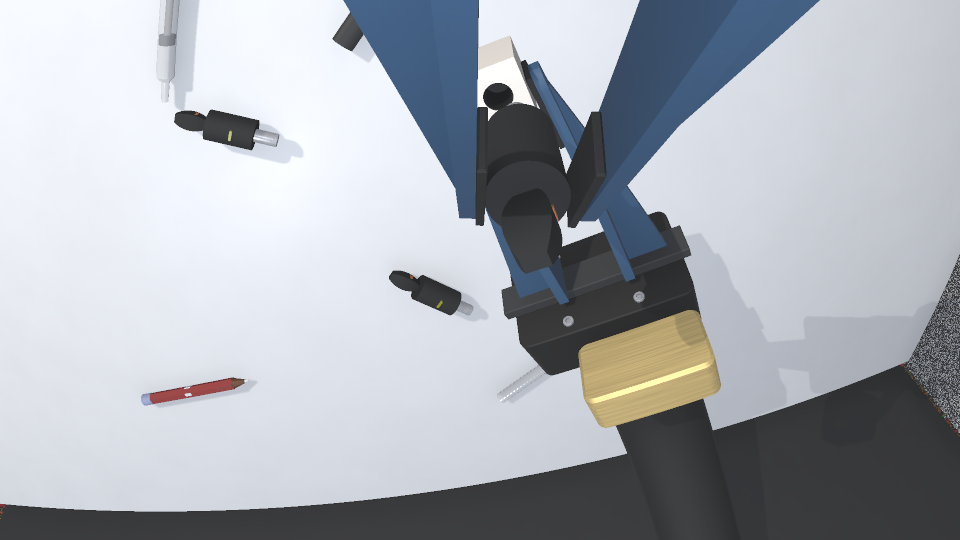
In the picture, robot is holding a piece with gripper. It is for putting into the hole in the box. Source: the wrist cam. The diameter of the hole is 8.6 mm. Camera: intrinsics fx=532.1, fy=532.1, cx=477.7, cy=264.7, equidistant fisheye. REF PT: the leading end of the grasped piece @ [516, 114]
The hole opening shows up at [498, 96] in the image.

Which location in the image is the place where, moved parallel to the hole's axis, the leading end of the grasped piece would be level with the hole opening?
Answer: [515, 107]

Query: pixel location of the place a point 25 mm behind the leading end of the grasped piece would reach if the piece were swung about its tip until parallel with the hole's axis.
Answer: [521, 153]

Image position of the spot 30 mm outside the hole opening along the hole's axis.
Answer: [501, 140]

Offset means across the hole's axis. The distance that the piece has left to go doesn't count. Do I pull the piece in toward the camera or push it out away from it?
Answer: Pull it in toward the camera, 3.9 mm.

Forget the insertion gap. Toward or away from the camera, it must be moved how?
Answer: Toward the camera
